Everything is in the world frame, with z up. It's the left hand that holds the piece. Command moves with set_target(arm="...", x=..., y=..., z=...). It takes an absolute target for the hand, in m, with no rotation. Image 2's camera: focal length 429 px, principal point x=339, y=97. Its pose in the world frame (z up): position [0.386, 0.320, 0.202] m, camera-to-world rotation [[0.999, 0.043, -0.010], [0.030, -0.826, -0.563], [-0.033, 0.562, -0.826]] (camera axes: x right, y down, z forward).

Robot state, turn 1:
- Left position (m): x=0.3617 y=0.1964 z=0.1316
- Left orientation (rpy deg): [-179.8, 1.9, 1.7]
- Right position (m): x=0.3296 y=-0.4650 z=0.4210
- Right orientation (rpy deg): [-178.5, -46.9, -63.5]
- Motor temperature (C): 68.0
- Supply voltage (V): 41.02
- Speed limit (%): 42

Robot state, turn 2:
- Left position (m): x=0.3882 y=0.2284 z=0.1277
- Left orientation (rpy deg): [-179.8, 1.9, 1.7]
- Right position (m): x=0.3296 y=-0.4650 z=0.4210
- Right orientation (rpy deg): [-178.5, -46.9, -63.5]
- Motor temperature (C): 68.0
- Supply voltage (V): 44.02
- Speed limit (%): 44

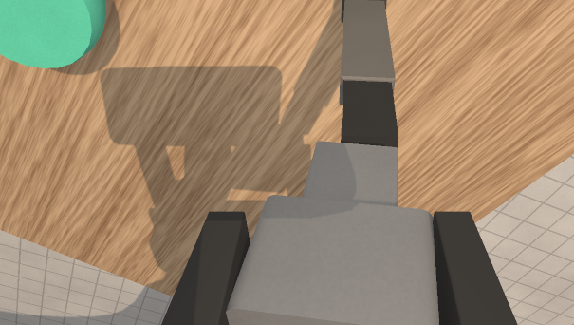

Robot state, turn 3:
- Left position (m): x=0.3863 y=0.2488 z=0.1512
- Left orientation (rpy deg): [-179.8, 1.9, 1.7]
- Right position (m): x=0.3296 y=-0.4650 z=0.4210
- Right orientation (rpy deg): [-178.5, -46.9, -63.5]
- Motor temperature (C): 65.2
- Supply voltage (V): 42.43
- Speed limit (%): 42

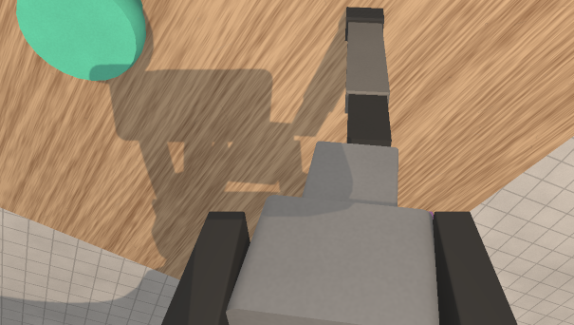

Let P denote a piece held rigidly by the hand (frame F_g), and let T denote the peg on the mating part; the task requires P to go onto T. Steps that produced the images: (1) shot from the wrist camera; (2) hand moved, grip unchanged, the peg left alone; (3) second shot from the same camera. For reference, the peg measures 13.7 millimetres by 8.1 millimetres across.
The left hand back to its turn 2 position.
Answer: set_target(arm="left", x=0.3882, y=0.2284, z=0.1277)

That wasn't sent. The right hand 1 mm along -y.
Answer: set_target(arm="right", x=0.3296, y=-0.4660, z=0.4210)
